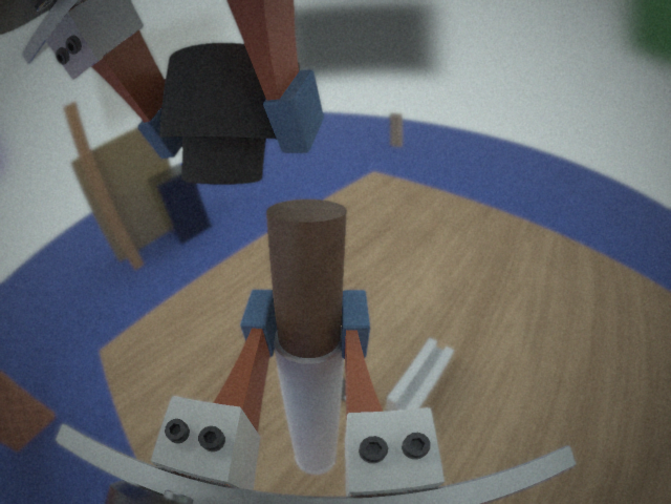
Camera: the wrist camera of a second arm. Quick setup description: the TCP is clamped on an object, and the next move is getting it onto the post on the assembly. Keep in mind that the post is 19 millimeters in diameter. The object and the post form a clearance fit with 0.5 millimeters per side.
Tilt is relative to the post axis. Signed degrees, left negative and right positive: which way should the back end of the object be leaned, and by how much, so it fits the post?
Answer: -7°
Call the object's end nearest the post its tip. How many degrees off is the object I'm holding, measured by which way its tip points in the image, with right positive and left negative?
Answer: -7°
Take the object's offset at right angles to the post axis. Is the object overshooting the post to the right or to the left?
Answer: left
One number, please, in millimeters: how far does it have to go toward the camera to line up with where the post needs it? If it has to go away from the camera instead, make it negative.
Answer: +18 mm
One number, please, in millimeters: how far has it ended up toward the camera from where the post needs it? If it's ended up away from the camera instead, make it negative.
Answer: -18 mm
